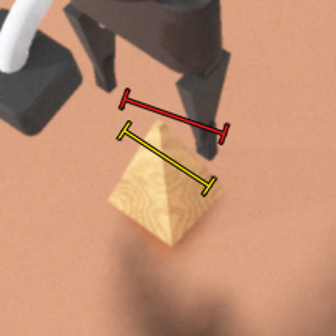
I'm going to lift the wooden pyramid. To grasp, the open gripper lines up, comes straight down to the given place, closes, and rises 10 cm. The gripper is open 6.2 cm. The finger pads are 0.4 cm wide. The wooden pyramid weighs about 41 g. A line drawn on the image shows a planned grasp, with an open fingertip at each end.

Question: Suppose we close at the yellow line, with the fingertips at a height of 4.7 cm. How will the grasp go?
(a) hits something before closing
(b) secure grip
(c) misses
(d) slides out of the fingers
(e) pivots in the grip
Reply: b
